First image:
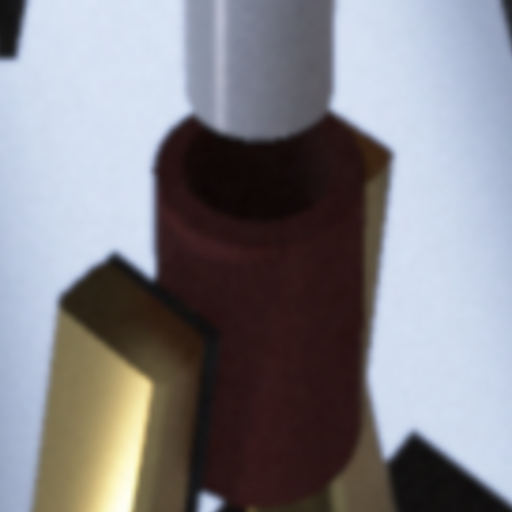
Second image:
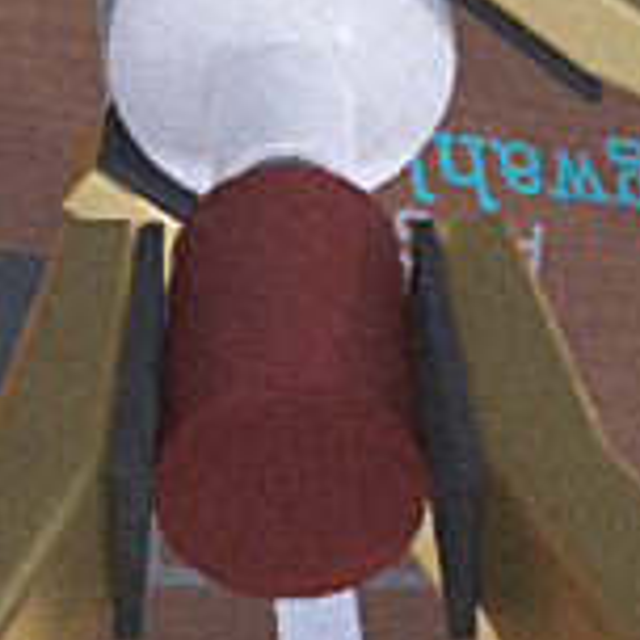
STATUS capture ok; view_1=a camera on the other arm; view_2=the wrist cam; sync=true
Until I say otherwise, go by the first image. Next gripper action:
It's lined up and straight, so push it straight on.
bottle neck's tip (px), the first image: [259, 88]
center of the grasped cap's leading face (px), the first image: [259, 163]
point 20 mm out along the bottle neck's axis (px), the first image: [259, 300]
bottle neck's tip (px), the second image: [285, 209]
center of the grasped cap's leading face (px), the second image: [286, 261]
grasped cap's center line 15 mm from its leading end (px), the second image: [288, 393]
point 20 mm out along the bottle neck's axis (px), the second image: [289, 374]
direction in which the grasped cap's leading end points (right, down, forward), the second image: [0.00, -0.40, 0.92]
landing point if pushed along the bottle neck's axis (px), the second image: [285, 209]
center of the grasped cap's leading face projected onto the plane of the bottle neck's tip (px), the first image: [259, 88]
